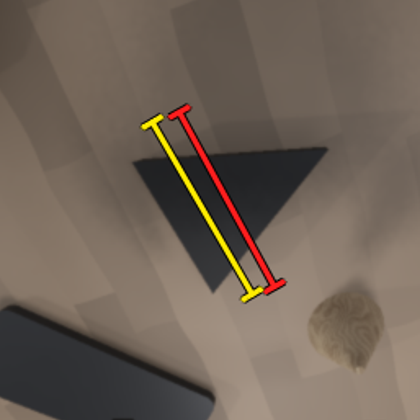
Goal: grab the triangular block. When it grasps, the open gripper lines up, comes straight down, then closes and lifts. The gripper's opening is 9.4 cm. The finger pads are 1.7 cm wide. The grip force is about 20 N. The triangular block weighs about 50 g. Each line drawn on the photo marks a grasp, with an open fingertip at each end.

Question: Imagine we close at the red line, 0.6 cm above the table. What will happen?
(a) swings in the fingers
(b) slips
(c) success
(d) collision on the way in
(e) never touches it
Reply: c
